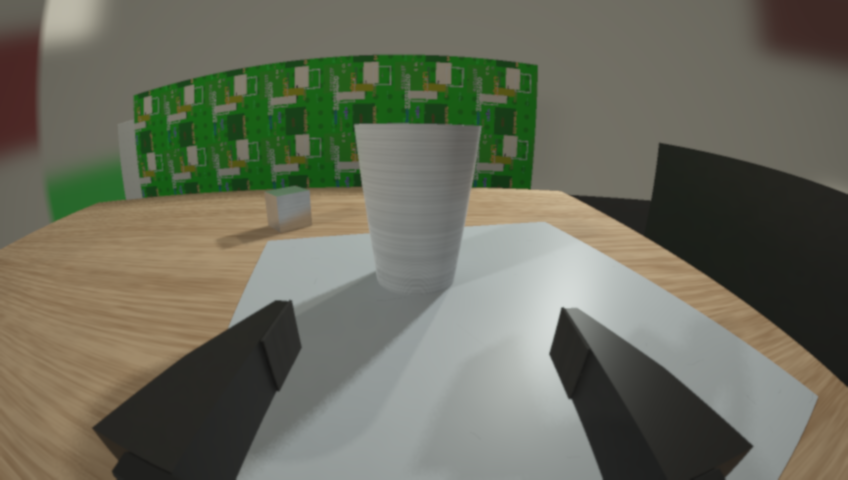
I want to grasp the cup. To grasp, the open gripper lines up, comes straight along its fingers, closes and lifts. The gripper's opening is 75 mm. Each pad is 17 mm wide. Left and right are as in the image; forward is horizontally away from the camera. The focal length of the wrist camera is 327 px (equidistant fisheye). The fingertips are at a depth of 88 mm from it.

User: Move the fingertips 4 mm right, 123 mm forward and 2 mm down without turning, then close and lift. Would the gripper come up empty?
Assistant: Yes
